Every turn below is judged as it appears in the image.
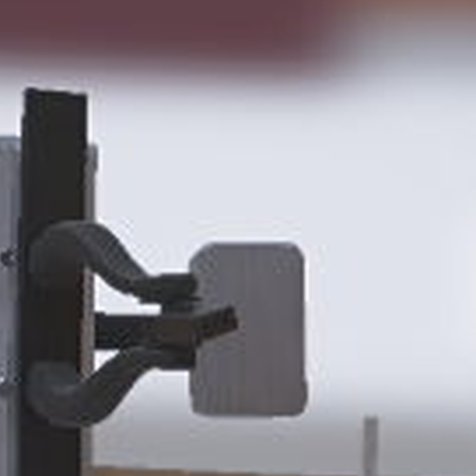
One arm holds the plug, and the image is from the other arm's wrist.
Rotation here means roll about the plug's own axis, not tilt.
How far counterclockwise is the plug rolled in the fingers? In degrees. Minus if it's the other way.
18.6
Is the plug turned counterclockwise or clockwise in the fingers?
counterclockwise
